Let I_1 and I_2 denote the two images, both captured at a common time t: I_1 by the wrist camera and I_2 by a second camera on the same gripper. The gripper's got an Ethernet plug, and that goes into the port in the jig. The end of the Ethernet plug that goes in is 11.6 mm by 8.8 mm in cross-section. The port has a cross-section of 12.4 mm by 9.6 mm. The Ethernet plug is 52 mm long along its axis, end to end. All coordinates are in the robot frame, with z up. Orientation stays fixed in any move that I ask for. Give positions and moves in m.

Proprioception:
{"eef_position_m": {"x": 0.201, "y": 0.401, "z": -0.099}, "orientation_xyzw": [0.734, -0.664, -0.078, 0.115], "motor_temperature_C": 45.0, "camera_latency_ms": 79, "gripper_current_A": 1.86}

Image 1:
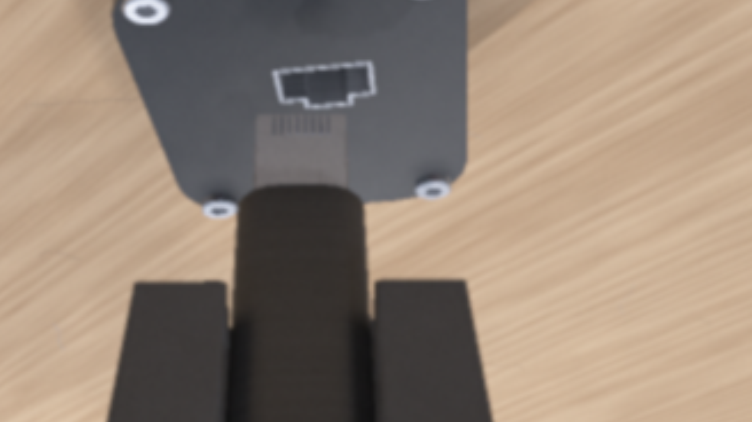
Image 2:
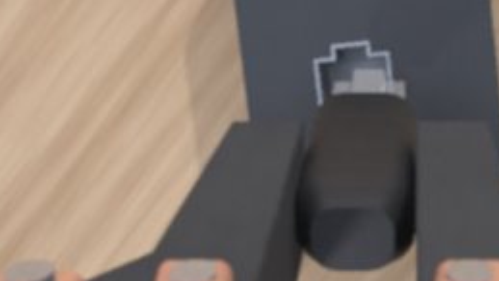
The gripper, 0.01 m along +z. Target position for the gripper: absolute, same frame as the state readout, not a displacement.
{"x": 0.201, "y": 0.401, "z": -0.089}
